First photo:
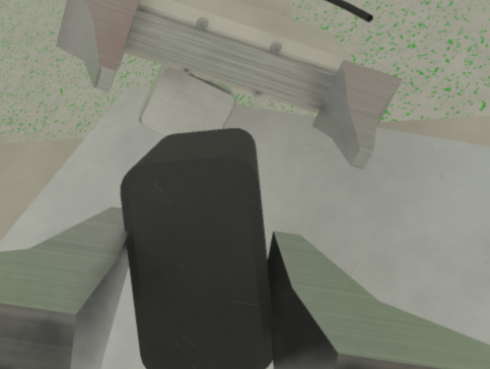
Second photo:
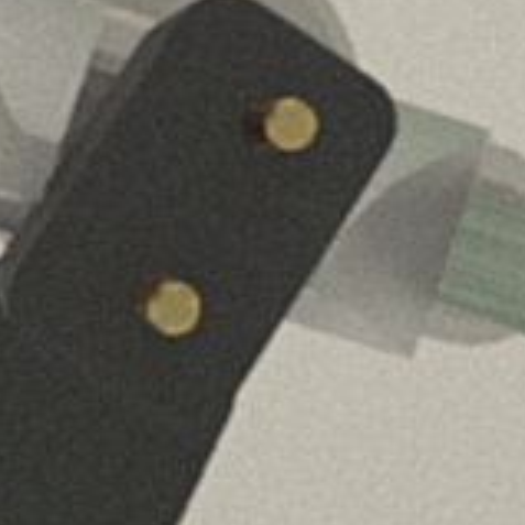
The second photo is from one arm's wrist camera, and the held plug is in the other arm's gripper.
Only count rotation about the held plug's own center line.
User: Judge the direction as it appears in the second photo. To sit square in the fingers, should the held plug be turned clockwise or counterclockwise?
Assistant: Counterclockwise
